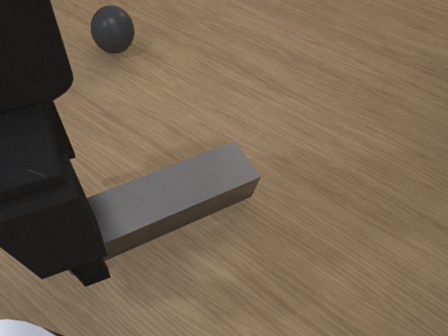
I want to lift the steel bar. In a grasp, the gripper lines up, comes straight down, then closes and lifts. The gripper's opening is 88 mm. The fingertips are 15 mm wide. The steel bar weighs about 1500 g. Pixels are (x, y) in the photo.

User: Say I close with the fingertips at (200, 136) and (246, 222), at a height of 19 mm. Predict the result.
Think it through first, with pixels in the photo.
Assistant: Way in: clear.
The fingers overlap it by 13 mm from their tips.
Width at the pads: 39 mm
Once gripped, the pads press on it about 5° from head-on.
Weight: about 1500 g
Center of mass: (158, 204), 57 mm horizontally from the middle of where it's gripped
That's more twist than the pads can resist.
Answer: It swings in the fingers, since they grip too far from its center of mass.
